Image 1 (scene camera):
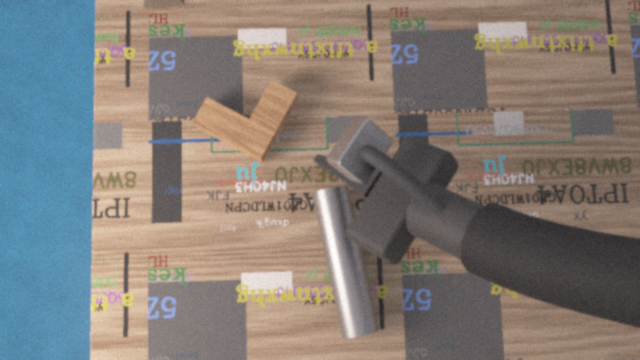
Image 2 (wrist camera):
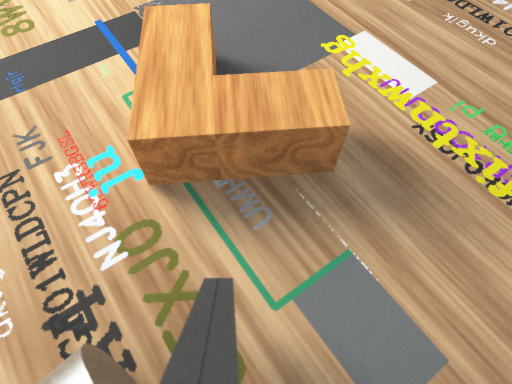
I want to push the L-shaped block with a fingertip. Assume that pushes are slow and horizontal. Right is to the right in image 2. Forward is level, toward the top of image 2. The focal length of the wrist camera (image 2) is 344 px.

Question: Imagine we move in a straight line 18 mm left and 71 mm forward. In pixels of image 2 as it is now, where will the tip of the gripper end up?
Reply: [185, 111]

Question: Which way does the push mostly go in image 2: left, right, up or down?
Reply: up

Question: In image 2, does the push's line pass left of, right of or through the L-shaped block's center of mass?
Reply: Left of it

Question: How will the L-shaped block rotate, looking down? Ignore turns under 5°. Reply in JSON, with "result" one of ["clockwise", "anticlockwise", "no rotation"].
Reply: {"result": "clockwise"}
